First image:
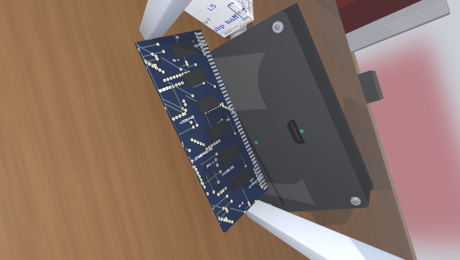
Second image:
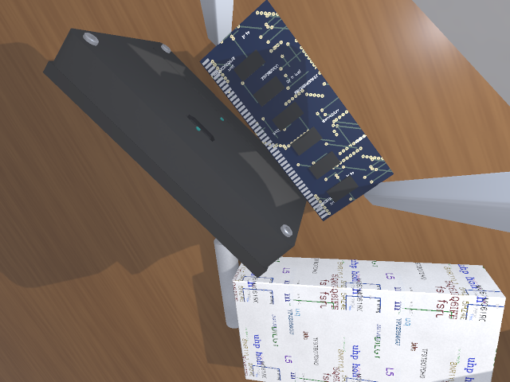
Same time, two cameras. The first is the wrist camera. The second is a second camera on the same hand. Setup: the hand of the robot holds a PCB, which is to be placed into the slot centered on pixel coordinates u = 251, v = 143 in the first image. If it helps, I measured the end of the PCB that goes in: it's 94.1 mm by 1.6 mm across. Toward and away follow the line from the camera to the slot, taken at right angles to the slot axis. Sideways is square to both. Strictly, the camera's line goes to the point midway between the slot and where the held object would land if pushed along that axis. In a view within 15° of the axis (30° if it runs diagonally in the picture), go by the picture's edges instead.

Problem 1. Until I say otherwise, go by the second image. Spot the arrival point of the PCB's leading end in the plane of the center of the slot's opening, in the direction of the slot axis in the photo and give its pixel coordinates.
(254, 153)
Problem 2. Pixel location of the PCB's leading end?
(263, 144)
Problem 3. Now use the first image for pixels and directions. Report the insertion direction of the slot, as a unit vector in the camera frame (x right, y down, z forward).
[0.46, -0.47, 0.75]
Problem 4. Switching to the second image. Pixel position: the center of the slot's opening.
(224, 118)
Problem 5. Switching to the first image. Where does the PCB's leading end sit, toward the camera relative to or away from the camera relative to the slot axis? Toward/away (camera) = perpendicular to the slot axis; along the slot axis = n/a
toward
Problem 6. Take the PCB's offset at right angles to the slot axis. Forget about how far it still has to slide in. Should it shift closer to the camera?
No
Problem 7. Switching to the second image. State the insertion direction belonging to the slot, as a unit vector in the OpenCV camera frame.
[-0.66, 0.63, 0.40]
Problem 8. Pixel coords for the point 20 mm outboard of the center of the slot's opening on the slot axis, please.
(251, 87)
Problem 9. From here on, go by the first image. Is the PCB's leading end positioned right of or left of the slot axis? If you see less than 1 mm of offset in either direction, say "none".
left
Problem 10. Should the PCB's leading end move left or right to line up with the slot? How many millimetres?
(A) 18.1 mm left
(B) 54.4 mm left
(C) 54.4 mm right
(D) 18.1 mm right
D
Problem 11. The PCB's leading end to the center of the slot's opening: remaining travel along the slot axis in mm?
6.3 mm
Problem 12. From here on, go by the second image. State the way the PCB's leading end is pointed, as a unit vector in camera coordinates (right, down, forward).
[-0.78, 0.58, 0.25]
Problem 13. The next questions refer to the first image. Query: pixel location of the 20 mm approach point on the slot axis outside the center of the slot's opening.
(236, 162)
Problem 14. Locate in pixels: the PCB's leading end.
(235, 113)
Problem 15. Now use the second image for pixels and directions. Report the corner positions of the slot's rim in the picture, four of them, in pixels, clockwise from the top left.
(155, 50), (157, 50), (290, 182), (289, 184)
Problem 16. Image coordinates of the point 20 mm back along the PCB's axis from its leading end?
(297, 117)
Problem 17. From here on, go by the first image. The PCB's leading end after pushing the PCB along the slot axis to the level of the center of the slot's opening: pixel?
(240, 108)
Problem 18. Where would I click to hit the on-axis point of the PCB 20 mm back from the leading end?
(210, 127)
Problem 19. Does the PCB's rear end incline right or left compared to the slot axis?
left
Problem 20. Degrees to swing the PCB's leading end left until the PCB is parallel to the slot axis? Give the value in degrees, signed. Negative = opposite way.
10
